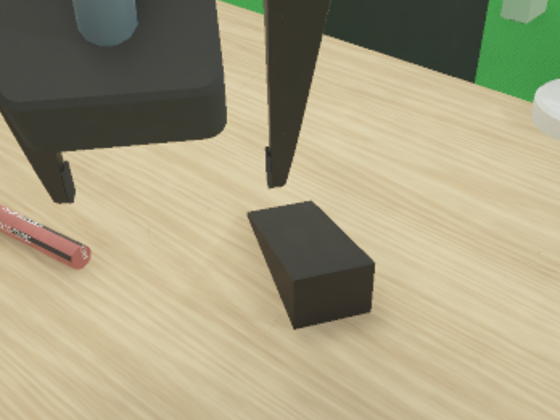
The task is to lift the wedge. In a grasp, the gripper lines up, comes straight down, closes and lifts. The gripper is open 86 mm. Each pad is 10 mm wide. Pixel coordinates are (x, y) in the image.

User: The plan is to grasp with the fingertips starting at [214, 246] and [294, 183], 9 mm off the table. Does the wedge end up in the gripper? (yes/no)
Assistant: no
